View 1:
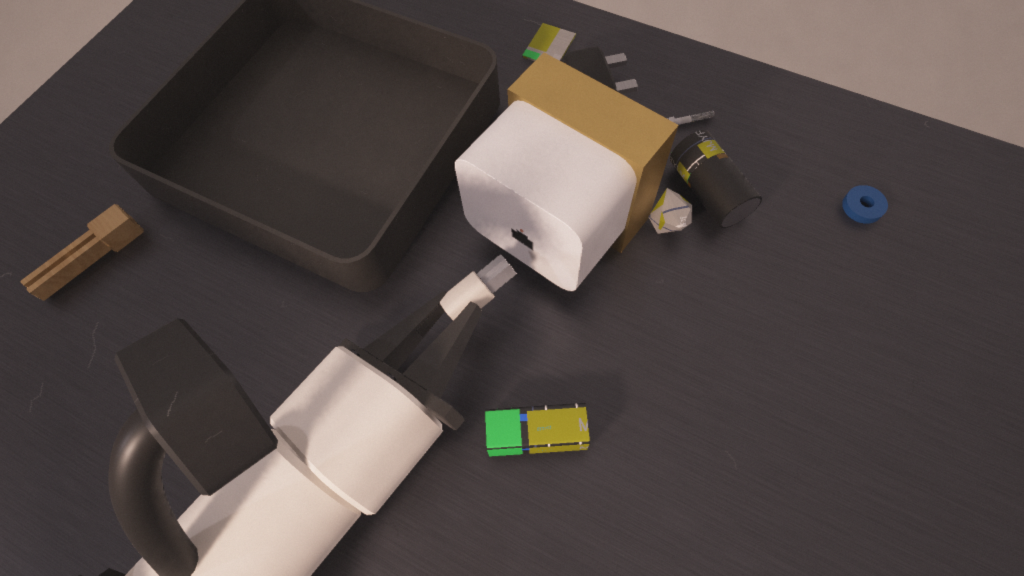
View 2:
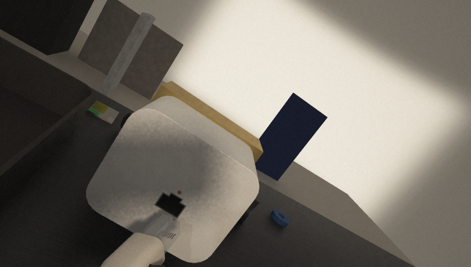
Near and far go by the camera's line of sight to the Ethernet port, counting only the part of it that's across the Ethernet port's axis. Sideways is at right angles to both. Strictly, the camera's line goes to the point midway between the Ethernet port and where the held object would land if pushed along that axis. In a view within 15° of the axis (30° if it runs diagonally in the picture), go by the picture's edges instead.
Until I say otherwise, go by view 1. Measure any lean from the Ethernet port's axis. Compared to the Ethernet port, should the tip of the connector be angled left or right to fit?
Left.

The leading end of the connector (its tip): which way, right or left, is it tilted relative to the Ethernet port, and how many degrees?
Right, 10°

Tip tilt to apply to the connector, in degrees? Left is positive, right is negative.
+10°

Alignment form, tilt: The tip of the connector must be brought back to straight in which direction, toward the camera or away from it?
The tip must be brought back 17° away from the camera.

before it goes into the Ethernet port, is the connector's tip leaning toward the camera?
yes

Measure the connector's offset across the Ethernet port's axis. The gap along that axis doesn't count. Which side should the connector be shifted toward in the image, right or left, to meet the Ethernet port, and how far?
Left, 3 mm

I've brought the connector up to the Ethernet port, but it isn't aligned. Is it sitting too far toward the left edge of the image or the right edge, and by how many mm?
The right edge, 3 mm
